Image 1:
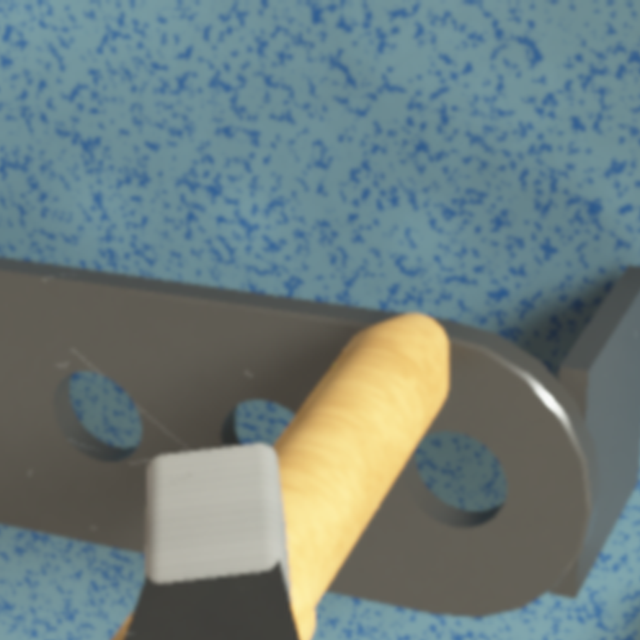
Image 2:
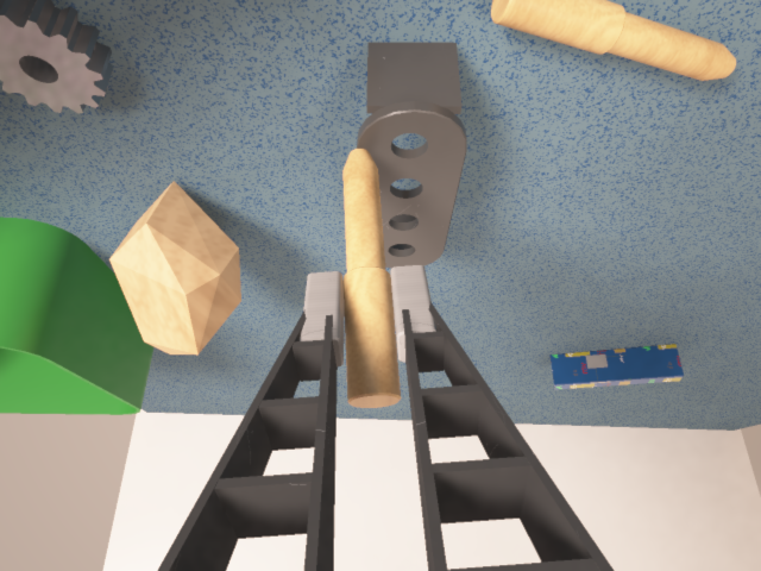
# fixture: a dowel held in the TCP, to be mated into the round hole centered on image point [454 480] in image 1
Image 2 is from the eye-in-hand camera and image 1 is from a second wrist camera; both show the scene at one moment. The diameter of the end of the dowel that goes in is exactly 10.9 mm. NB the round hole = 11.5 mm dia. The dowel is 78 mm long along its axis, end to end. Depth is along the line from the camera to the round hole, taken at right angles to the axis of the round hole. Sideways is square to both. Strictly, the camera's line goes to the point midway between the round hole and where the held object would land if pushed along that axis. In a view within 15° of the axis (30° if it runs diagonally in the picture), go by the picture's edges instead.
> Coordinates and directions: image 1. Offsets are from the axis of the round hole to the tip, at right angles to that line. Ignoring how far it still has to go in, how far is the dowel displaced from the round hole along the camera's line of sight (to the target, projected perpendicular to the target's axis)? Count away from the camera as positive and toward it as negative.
-11.0 mm
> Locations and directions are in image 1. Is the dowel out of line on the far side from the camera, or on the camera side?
On the camera side, 11.0 mm.
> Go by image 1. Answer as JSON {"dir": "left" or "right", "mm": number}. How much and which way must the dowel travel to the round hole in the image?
{"dir": "right", "mm": 11.7}
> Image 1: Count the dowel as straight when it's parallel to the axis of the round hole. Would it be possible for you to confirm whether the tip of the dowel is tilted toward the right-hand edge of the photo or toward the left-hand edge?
It is tilted toward the left-hand edge.
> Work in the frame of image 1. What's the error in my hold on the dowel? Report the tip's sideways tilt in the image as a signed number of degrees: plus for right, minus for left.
-3°
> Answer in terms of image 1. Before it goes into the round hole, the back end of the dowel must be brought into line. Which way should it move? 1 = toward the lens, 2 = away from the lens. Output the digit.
1
